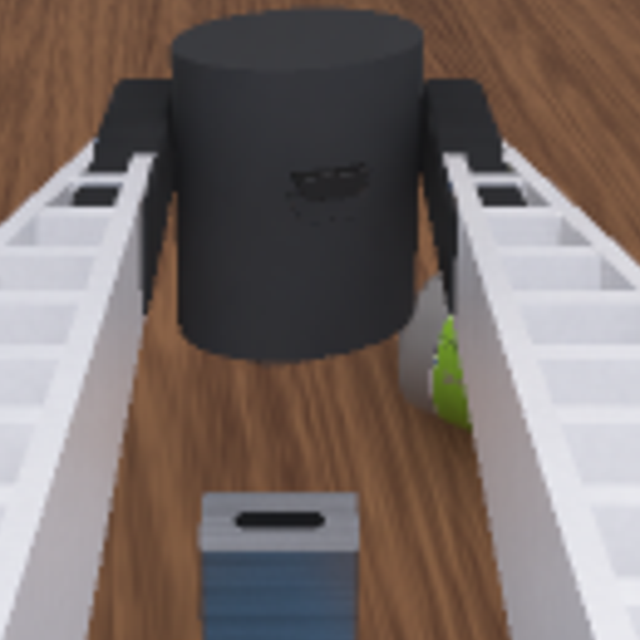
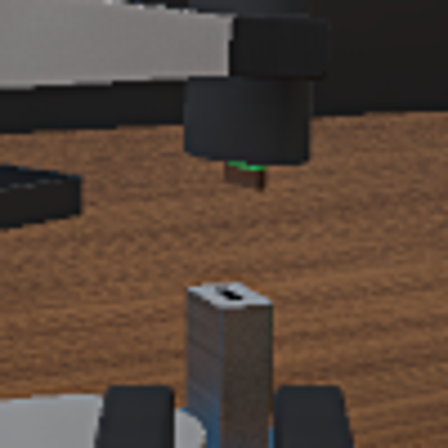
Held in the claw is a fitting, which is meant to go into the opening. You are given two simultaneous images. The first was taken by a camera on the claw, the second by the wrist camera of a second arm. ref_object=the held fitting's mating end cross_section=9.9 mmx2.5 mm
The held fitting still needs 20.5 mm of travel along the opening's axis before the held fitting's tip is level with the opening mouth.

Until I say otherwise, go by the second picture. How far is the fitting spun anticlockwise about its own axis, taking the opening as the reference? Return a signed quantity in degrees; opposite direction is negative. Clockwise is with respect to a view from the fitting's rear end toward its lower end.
18
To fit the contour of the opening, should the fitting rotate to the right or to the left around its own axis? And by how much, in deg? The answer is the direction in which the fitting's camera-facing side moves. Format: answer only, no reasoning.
left, 18 degrees
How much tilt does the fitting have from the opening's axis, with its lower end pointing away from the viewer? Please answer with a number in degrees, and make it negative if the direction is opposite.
0
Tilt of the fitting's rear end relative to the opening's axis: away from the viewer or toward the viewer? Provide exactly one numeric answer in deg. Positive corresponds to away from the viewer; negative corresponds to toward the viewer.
0
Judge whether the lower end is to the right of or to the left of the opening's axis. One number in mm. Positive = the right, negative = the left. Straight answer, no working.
2.6
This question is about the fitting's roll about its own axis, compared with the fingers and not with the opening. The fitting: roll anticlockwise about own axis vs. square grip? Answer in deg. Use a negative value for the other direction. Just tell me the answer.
18
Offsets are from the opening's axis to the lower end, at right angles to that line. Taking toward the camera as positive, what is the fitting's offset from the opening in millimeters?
1.2 mm
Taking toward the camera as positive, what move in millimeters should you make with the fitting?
-1.2 mm
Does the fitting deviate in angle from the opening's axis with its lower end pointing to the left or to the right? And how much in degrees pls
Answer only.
left, 1 degree
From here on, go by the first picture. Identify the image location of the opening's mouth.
(279, 520)
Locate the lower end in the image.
(298, 357)
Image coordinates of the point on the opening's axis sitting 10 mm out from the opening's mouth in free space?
(279, 447)
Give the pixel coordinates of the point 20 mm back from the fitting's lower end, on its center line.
(298, 193)
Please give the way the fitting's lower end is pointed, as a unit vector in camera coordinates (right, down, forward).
[0.00, 0.94, 0.33]
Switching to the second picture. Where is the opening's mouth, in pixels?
(229, 294)
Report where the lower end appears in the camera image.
(245, 186)
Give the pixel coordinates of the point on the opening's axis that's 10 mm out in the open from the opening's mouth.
(230, 241)
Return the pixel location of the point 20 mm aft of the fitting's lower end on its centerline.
(249, 74)
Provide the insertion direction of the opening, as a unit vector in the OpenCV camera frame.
[-0.01, 0.97, 0.26]
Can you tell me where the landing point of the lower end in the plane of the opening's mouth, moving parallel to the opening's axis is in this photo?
(243, 296)
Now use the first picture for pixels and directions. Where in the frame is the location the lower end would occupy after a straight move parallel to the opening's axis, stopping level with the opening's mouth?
(298, 509)
